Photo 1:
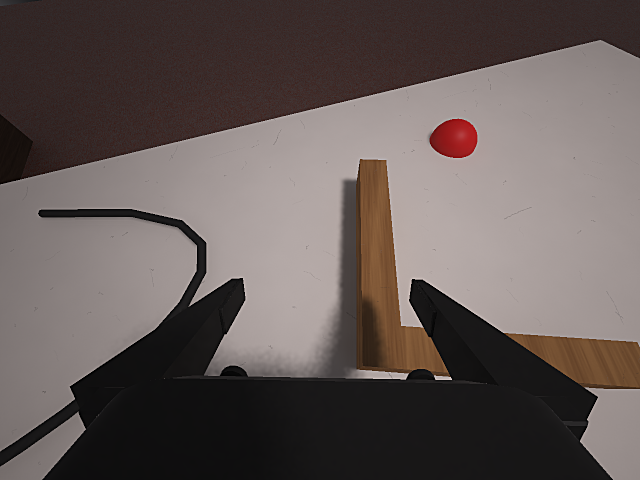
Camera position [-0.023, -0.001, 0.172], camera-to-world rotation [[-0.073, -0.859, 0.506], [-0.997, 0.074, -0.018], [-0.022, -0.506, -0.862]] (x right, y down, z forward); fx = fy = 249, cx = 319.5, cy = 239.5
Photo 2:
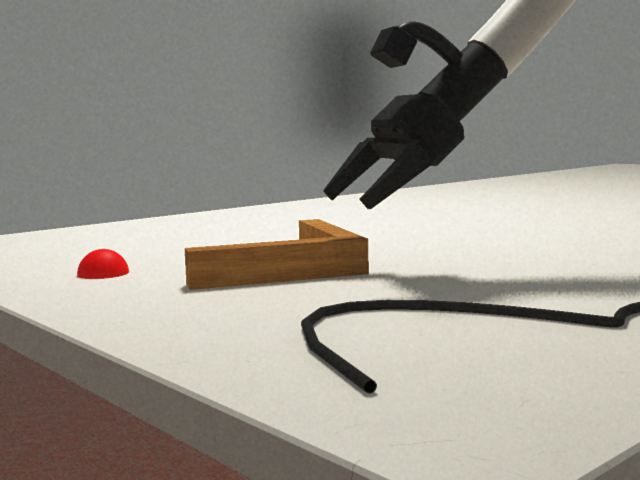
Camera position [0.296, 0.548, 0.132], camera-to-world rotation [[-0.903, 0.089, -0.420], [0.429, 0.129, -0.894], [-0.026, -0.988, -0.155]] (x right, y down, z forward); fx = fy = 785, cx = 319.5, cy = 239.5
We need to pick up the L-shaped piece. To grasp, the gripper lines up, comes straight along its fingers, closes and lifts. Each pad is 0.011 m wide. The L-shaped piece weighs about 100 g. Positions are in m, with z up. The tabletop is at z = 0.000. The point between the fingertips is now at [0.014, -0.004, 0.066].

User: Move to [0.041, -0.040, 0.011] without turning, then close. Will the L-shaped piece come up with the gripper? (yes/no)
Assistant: yes
